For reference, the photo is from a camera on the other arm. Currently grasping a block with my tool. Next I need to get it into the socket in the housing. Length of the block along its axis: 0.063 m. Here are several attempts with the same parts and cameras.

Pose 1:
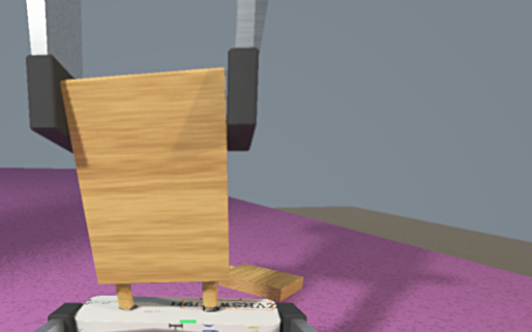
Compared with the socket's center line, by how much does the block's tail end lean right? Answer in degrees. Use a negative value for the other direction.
-3

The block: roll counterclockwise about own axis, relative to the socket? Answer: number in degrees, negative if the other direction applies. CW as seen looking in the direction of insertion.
0

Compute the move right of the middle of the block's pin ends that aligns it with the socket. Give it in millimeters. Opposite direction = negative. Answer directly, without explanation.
0.3

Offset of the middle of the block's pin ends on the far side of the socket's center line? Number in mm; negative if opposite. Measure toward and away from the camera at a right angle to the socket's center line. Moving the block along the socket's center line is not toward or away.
-2.5

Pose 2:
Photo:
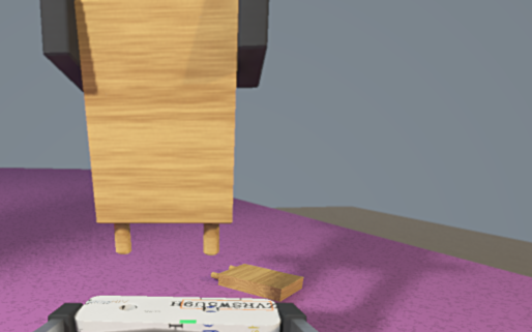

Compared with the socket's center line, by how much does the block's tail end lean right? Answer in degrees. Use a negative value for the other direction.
0

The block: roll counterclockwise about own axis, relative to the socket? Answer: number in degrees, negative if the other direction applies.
0

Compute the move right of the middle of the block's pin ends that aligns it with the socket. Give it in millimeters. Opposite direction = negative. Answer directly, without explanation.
0.0

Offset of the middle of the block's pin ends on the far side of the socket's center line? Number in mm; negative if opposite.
0.0

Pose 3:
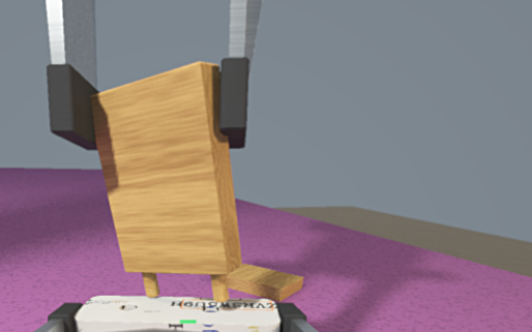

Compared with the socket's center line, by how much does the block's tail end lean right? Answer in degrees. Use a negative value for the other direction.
-8

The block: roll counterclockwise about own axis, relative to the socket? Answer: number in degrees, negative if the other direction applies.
-27

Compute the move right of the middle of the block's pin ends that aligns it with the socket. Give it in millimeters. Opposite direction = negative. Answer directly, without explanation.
-5.5

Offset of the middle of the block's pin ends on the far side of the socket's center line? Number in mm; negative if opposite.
2.8

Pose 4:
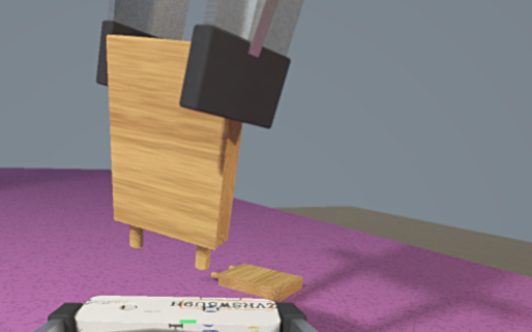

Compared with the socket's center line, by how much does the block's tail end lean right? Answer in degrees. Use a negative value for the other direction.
4

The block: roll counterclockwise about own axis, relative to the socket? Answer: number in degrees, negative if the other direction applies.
-24

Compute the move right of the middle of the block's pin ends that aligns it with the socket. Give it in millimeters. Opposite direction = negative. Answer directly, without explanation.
-0.3

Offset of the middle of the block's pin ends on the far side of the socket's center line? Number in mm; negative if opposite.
17.0

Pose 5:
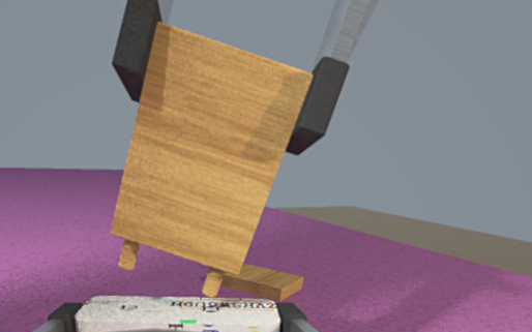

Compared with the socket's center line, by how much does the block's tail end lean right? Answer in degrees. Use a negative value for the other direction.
18

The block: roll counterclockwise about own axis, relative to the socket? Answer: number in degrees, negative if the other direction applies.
0

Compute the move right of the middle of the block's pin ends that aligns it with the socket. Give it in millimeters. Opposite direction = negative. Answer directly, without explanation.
0.2

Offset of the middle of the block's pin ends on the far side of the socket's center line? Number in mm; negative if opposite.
-2.0

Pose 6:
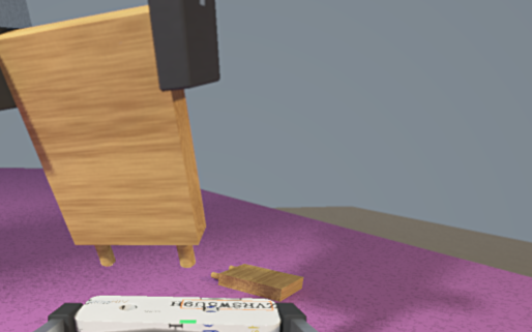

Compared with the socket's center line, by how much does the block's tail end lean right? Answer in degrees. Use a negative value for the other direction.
-10

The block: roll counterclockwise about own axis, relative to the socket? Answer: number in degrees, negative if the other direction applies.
-11

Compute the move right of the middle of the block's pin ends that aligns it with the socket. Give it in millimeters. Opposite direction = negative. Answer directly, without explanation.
6.2

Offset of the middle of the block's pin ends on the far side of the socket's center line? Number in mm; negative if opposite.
2.4
